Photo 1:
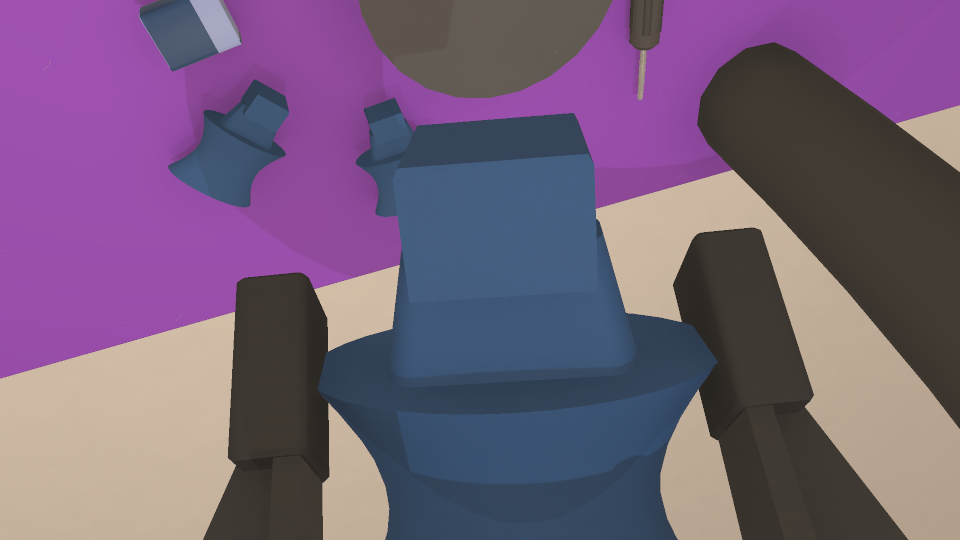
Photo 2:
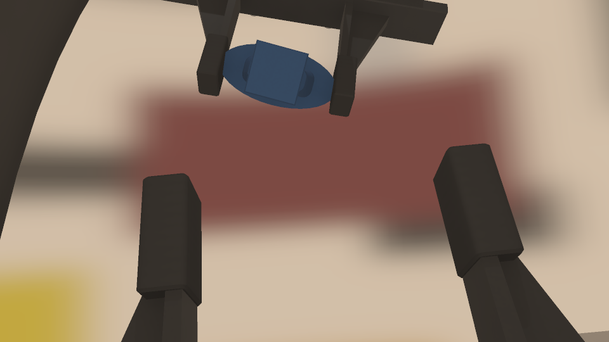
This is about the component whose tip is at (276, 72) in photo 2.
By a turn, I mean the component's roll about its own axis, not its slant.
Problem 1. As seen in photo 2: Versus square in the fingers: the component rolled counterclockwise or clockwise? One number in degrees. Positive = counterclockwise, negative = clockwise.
-6
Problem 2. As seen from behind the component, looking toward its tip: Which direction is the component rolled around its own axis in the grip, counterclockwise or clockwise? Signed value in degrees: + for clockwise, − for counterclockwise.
-6
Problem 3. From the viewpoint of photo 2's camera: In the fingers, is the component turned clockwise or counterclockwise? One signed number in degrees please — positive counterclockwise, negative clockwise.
-6
